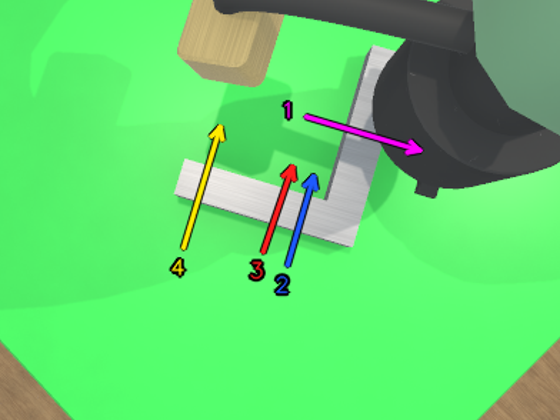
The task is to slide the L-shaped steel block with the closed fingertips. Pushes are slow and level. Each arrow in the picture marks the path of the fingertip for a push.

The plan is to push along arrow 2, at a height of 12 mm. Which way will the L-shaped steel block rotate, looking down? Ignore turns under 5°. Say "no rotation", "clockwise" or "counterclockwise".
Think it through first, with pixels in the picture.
The push goes from (287, 265) to (313, 176).
In the picture, it goes mostly up.
The center of mass is at (313, 169).
The push's line passes through the center of mass.
Pushing up, through the center of mass, slides it with almost no turn.
Answer: no rotation
